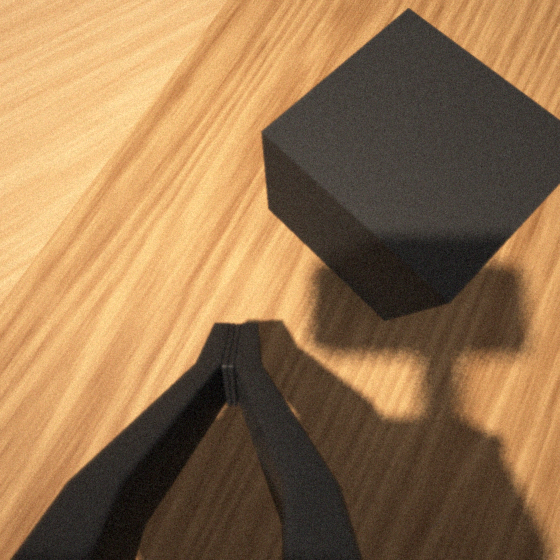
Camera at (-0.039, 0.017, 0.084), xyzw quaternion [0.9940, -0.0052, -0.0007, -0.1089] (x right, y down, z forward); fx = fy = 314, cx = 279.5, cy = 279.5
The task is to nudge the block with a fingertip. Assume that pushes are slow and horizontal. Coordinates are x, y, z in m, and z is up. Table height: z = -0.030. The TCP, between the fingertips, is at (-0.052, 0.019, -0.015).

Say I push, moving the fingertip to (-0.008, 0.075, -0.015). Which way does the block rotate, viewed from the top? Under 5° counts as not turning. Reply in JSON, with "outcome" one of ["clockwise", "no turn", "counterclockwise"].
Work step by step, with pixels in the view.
The push goes from (237, 342) to (366, 177).
In the view, it goes mostly up.
The center of mass is at (395, 184). Projected to the push's height, it's at (387, 195).
The push's line passes left of the center of mass.
Pushing up, left of the center of mass, turns it clockwise.
Answer: {"outcome": "clockwise"}
